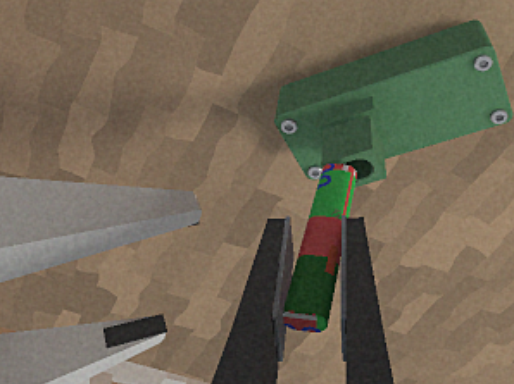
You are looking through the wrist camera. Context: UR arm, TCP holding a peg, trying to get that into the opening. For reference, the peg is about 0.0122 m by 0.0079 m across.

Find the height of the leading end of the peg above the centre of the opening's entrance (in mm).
3.8 mm

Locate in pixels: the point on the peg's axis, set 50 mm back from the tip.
[310, 295]

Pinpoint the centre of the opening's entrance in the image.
[354, 171]

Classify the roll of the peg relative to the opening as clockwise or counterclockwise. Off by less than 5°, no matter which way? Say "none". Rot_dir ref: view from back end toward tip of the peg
clockwise

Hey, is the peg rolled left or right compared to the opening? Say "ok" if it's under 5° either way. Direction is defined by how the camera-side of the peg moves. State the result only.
right

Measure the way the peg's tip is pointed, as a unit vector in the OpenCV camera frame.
[0.15, -0.54, 0.83]

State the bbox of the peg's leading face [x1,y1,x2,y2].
[322, 163, 356, 181]

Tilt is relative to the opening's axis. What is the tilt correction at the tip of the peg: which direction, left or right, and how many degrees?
Left, 8°

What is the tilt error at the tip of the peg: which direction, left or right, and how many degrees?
Right, 8°

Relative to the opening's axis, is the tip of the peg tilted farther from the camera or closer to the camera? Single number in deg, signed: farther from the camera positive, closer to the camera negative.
1

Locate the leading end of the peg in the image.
[339, 172]

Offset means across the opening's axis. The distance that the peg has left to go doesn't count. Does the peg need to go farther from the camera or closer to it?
Farther from the camera, by 3.0 mm.

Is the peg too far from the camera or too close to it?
Too close to the camera, by 3.0 mm.

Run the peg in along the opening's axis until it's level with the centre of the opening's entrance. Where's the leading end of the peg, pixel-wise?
[339, 165]
